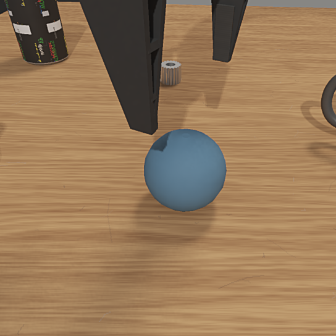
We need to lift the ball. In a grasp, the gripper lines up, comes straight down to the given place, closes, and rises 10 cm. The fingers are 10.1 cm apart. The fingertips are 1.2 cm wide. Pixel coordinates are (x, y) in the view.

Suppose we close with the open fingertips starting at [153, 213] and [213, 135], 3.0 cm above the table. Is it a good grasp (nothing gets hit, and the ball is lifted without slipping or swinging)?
Yes
